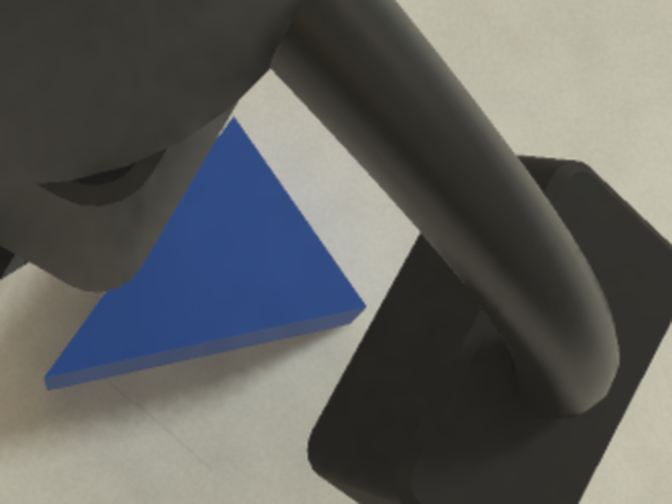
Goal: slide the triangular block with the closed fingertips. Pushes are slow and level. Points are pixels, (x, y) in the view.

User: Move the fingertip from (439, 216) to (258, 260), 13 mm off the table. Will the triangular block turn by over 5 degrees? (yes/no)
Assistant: no
